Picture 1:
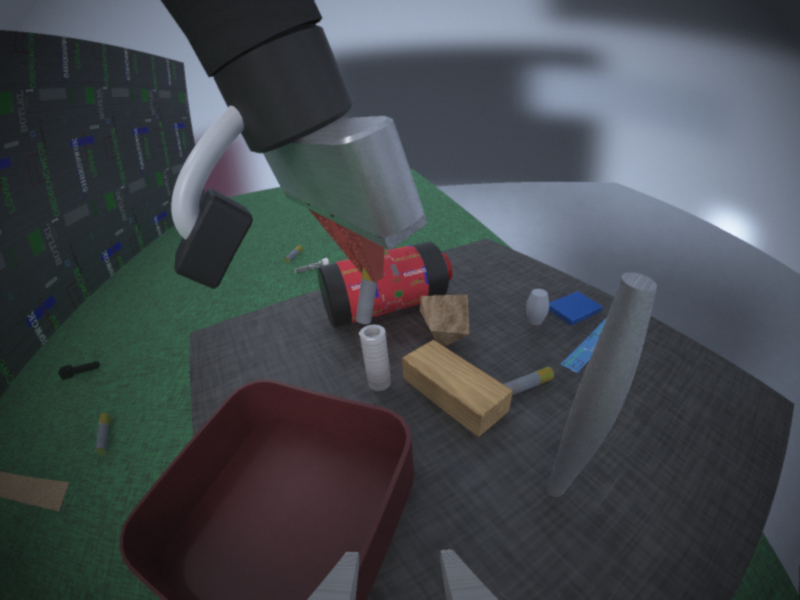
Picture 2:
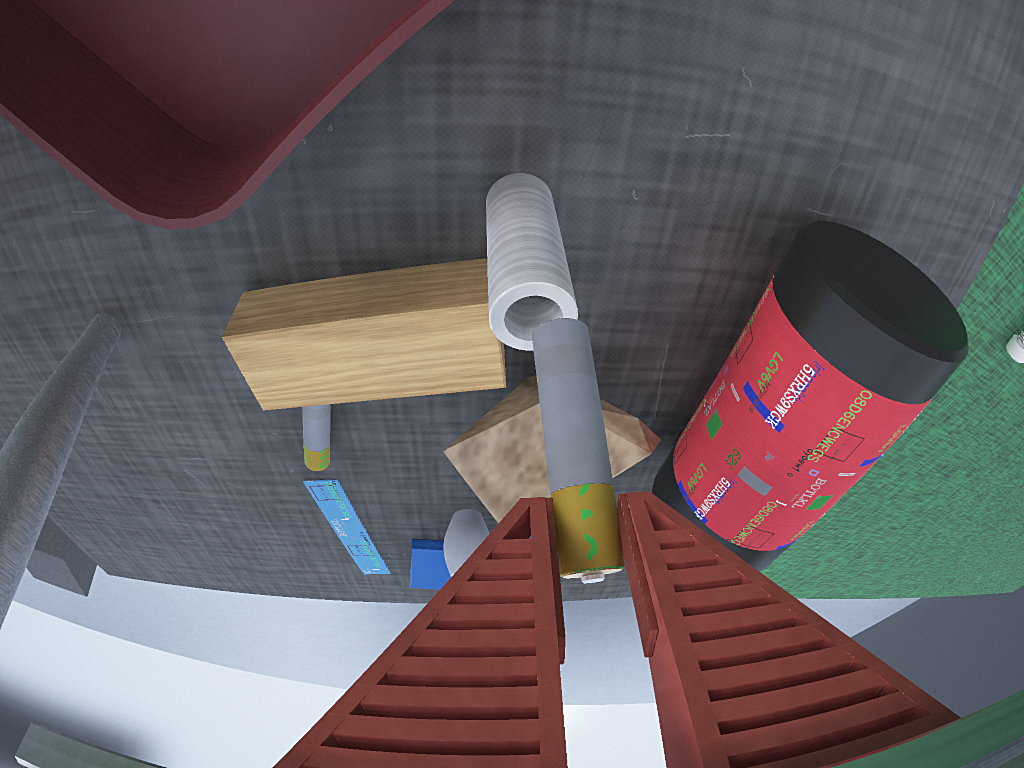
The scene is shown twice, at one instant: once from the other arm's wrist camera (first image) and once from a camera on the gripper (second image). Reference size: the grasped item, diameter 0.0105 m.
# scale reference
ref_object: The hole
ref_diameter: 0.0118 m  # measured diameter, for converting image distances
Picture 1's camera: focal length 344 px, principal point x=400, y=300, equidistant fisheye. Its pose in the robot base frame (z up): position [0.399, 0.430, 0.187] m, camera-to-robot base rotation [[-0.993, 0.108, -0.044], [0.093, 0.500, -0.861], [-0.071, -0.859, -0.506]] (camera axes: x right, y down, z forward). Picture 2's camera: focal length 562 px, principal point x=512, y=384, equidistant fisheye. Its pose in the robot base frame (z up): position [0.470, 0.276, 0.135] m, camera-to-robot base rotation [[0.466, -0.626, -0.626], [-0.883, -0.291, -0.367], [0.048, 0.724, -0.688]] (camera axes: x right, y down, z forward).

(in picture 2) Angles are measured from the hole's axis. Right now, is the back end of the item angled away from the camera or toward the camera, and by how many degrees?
Away from the camera, 18 degrees

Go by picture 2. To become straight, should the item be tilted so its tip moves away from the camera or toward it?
It should be tilted so its tip moves away from the camera.

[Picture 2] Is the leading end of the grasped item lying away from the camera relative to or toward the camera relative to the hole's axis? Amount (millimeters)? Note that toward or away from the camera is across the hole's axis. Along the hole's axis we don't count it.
3.0 mm toward
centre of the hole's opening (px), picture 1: x=372, y=331
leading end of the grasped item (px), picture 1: x=363, y=321
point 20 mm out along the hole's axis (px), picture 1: x=368, y=307
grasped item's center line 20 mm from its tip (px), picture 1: x=367, y=293
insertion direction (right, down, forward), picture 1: [0.07, 0.86, 0.51]
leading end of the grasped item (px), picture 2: x=559, y=331
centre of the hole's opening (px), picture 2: x=533, y=319
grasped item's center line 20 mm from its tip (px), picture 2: x=574, y=433
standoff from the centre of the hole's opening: 8.2 mm
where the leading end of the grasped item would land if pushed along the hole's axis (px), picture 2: x=555, y=304
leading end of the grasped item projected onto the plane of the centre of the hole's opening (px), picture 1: x=364, y=330

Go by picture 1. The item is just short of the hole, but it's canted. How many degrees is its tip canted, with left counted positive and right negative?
+16°

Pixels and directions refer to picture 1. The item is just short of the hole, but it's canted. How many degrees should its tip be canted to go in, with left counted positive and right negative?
-16°
